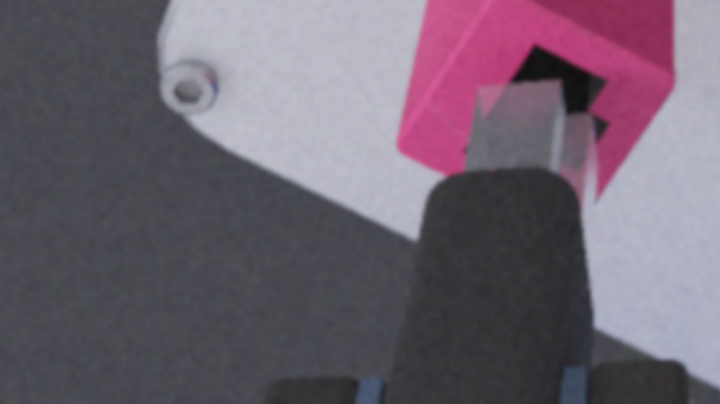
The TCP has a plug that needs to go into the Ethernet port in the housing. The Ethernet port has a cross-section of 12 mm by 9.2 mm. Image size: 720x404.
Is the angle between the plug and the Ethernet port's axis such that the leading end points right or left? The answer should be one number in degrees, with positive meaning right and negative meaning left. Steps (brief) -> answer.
Leading end at (527, 142)
20 mm back along its center line: (505, 305)
If it were straight, that would be at (510, 294)
The difference has a component of 4.1 px left
At about 13.88 px/mm, that's 4.1 / 13.88 = 0.3 mm
Its rear end leans asin(0.3 / 20) = 1° that way, so its leading end points right
So: 1
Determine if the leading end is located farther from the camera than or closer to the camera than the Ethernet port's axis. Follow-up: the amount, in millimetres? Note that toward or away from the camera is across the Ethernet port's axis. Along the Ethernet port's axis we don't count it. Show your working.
Leading end at (527, 142), Ethernet port at (534, 116)
Gap along the axis ≈ 2.7 mm
Pushed straight in, it lands at (529, 124)
Its miss has a component of 7.7 px farther from the camera
Scale that way ≈ 10.54 px/mm
Offset = 7.7 / 10.54 = 0.7 mm
So: 0.7 mm farther
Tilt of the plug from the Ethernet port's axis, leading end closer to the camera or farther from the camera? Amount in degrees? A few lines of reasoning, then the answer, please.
Leading end at (527, 142)
20 mm back along its center line: (505, 305)
If it were straight, that would be at (510, 294)
The difference has a component of 11.6 px farther from the camera
At about 11.59 px/mm, that's 11.6 / 11.59 = 1.0 mm
Its rear end leans asin(1.0 / 20) = 3° that way, so its leading end points closer to the camera
So: 3° closer
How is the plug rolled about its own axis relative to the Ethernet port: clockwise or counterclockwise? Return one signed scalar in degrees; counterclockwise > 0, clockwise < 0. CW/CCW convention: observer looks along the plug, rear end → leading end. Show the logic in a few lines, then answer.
Across its leading end, its midline runs from (473, 145) to (581, 138)
Matched to the Ethernet port, that would run from (479, 118) to (574, 165)
So it's rolled about 36° counterclockwise
So: 36
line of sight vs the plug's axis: 36°
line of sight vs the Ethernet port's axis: 32°
